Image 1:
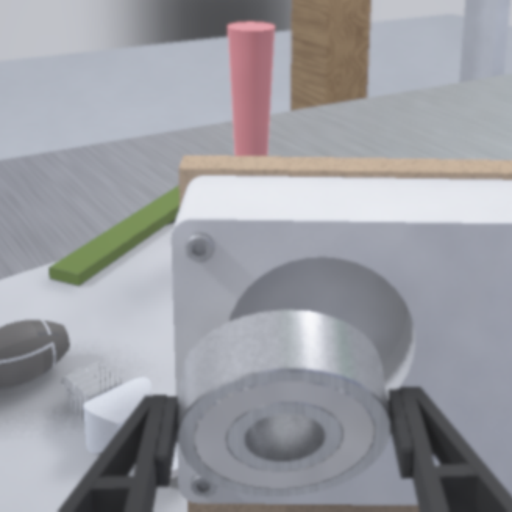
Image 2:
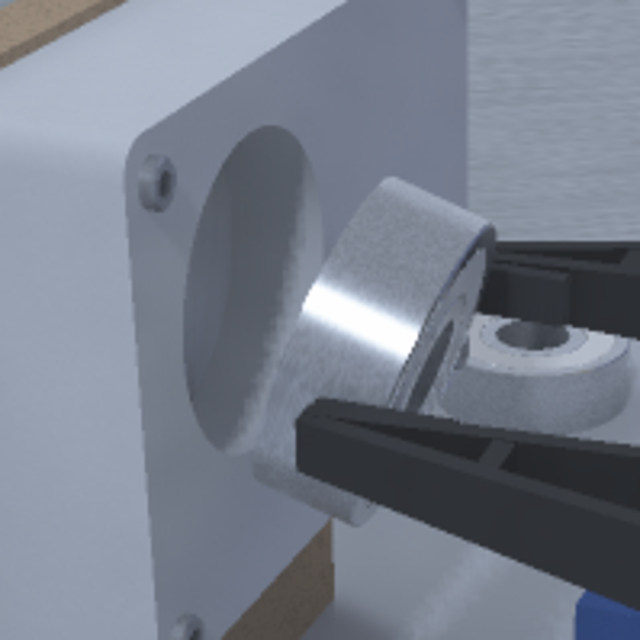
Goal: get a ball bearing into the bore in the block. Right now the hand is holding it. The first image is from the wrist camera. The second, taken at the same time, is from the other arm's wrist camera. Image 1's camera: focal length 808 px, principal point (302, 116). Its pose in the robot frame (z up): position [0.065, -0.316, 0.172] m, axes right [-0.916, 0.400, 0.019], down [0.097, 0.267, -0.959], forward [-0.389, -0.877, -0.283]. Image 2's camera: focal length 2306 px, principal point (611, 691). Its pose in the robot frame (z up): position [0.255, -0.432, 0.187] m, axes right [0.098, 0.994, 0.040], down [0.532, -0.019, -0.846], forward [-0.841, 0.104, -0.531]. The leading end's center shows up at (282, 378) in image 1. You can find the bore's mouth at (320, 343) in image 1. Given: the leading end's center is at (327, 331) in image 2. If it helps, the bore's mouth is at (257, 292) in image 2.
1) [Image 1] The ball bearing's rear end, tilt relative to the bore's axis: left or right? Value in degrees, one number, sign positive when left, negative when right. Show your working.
Leading end at (282, 378)
10 mm back along its center line: (284, 427)
If it were straight, that would be at (281, 413)
The difference has a component of 2.7 px right
At about 5.75 px/mm, that's 2.7 / 5.75 = 0.5 mm
Its rear end leans asin(0.5 / 10) = 3° that way, so its leading end points left
Answer: -3
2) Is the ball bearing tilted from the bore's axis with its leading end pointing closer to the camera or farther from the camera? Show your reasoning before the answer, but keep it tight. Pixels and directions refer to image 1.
Leading end at (282, 378)
10 mm back along its center line: (284, 427)
If it were straight, that would be at (281, 413)
The difference has a component of 16.0 px farther from the camera
At about 4.94 px/mm, that's 16.0 / 4.94 = 3.2 mm
Its rear end leans asin(3.2 / 10) = 19° that way, so its leading end points closer to the camera
Answer: Closer
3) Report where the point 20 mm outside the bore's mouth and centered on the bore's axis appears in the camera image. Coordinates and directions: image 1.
(323, 406)
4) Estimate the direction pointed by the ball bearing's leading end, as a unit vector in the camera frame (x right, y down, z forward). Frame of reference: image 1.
[-0.06, -0.58, 0.81]
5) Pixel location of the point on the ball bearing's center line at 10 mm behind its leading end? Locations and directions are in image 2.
(409, 369)
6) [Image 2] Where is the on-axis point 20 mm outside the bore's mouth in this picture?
(419, 319)
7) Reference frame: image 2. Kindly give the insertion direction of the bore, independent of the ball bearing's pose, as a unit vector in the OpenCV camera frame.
[-0.95, -0.19, 0.23]
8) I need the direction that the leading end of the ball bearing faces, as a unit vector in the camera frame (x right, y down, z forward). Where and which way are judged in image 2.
[-0.91, -0.43, 0.00]
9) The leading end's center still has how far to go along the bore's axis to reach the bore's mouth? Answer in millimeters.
12.0 mm
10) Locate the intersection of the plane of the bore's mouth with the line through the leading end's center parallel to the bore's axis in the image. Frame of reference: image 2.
(229, 314)
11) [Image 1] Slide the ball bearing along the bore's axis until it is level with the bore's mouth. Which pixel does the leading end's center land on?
(283, 342)
